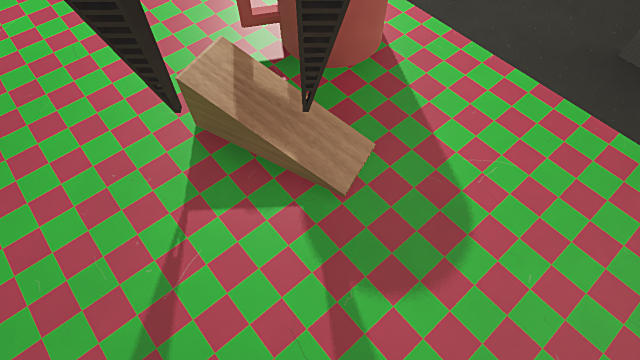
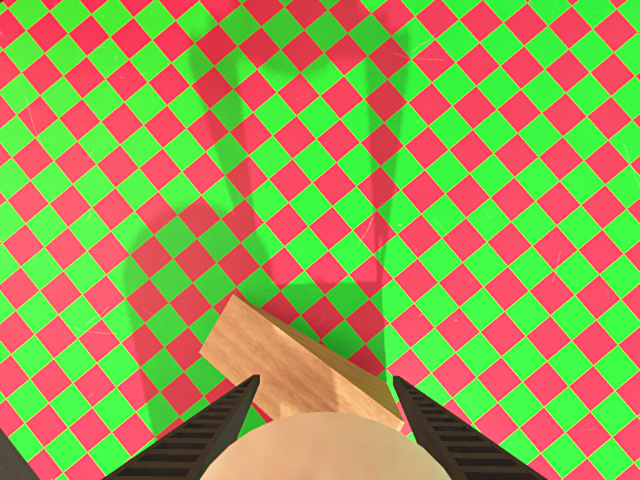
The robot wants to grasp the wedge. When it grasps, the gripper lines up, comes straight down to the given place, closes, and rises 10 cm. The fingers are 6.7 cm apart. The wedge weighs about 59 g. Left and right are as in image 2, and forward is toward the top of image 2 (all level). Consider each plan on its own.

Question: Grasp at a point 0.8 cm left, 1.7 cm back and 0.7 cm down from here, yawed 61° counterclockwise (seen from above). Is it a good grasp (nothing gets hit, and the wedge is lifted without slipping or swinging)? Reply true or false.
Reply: true

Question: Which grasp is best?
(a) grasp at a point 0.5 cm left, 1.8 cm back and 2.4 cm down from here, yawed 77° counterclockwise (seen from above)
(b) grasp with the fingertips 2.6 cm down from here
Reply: (a)

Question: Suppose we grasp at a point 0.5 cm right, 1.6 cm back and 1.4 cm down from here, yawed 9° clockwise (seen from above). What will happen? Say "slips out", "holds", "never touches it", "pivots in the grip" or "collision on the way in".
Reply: collision on the way in

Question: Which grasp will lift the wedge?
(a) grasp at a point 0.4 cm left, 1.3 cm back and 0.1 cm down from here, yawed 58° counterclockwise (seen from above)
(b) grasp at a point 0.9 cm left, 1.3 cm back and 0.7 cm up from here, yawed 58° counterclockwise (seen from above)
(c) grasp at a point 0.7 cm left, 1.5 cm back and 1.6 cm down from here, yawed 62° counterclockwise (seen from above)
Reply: (c)

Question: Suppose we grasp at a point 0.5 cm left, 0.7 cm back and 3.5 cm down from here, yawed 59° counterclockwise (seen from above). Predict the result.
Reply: A finger hits the table on the way in.

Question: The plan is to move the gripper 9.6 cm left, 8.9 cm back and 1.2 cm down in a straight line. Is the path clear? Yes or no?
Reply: No

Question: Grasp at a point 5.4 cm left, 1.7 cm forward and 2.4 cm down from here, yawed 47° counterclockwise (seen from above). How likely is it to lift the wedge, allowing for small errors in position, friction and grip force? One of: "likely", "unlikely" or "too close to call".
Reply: too close to call
